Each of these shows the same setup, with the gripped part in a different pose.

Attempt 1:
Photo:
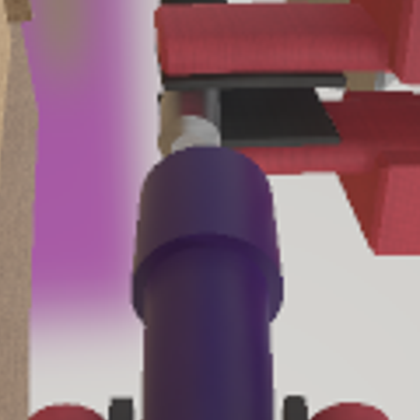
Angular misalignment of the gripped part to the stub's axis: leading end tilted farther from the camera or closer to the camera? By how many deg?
1° closer
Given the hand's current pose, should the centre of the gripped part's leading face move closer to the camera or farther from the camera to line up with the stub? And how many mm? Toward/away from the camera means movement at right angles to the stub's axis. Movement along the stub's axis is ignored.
5 mm farther
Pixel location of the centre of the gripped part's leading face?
(206, 200)
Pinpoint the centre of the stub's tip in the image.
(189, 149)

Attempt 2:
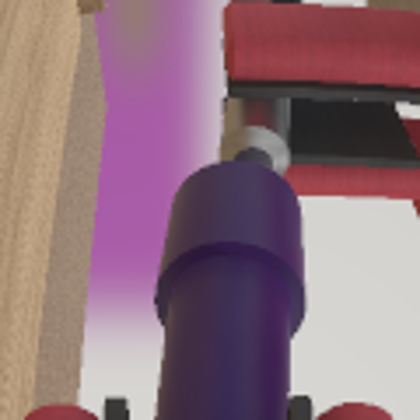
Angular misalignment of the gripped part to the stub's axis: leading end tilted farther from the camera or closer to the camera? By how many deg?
2° farther
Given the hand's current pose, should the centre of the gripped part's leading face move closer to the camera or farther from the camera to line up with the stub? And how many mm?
1 mm closer
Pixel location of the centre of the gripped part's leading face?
(236, 215)
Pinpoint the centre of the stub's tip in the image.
(253, 164)

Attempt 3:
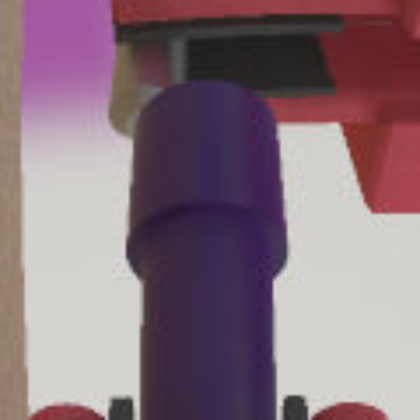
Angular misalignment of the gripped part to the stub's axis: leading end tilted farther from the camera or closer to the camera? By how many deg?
0°
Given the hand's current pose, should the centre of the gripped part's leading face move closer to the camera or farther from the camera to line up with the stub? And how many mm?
4 mm farther
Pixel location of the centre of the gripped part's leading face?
(206, 131)
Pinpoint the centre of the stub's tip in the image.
(146, 126)
